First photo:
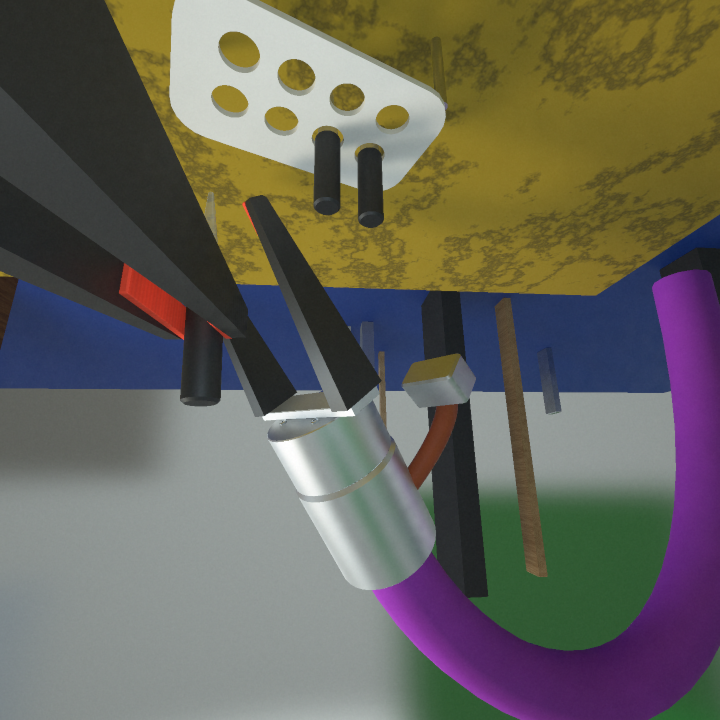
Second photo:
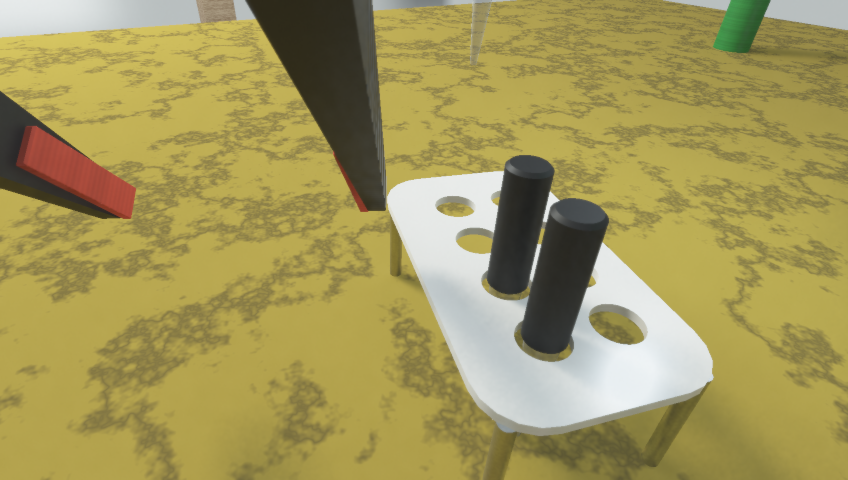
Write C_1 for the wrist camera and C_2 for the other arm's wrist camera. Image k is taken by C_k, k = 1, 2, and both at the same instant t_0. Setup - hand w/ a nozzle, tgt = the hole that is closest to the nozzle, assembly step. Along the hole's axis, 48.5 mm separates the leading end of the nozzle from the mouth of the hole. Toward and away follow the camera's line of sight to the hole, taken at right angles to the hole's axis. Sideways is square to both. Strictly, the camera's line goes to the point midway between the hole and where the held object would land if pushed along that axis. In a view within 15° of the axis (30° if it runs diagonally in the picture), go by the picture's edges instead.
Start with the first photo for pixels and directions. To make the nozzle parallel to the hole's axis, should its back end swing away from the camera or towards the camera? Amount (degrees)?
1° away
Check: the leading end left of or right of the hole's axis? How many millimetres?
3.2 mm left
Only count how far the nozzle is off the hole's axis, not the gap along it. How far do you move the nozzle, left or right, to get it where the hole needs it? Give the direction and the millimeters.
3.2 mm right
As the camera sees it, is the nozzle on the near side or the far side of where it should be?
the near side
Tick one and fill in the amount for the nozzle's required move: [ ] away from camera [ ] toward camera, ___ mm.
Away from camera, 2.7 mm
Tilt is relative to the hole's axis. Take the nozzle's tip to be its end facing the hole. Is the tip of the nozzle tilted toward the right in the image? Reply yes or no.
no
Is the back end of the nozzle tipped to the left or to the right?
right
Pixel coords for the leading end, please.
(211, 193)
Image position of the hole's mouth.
(230, 102)
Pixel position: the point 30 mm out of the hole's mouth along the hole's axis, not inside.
(224, 160)
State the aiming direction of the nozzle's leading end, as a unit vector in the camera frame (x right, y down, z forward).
[-0.07, -0.96, 0.29]
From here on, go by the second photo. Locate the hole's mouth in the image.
(455, 206)
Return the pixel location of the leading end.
(473, 64)
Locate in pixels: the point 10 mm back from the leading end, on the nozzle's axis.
(478, 29)
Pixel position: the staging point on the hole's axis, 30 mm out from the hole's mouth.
(463, 126)
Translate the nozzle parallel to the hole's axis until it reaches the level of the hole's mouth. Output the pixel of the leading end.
(458, 200)
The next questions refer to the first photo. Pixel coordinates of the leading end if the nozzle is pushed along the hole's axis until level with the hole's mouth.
(222, 93)
